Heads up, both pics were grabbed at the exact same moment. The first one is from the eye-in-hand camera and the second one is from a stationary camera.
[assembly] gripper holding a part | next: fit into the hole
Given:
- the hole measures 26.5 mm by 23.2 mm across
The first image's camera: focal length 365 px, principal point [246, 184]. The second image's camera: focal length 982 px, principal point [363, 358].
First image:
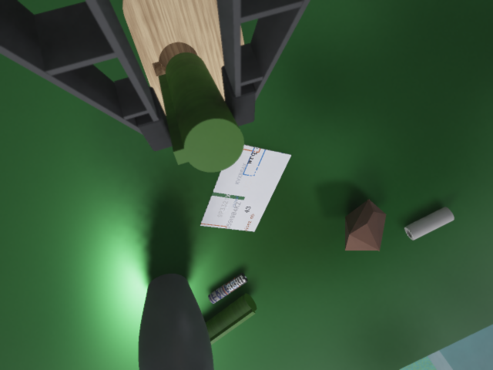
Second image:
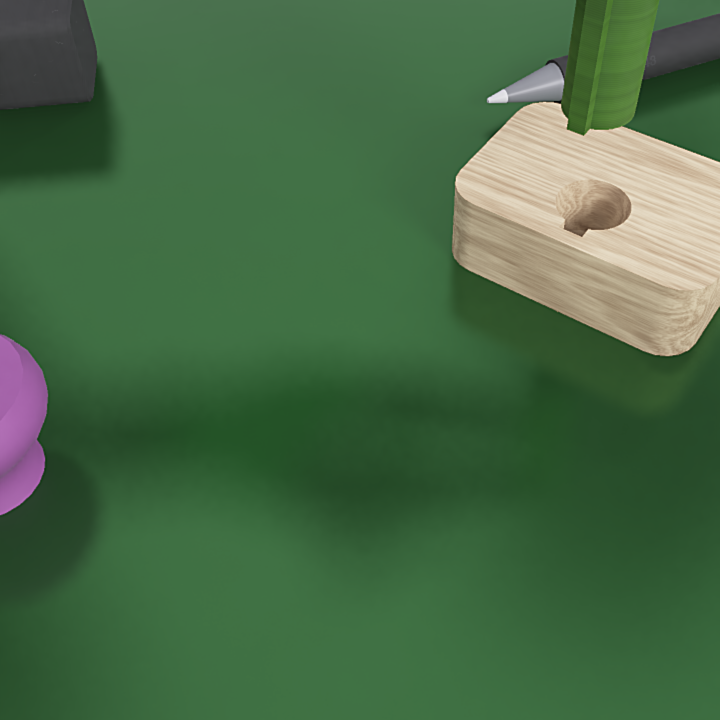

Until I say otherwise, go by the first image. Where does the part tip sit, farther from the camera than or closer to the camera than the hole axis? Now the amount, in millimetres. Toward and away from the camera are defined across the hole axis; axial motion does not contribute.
closer, 4.6 mm
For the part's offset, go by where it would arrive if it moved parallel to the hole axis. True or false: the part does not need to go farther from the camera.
False
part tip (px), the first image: [186, 73]
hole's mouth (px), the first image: [179, 62]
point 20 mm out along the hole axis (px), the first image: [183, 74]
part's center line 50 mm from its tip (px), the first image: [202, 116]
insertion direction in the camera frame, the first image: [-0.26, -0.57, 0.78]
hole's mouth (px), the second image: [593, 204]
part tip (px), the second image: [597, 107]
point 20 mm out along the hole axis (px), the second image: [603, 152]
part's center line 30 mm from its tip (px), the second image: [615, 11]
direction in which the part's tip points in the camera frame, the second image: [0.03, 0.64, 0.77]
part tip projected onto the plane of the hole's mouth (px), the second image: [581, 196]
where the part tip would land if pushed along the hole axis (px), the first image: [179, 54]
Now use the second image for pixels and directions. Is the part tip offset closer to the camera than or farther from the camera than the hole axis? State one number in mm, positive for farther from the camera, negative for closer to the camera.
+2.9
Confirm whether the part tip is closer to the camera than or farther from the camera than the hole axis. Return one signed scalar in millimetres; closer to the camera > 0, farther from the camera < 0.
-2.9
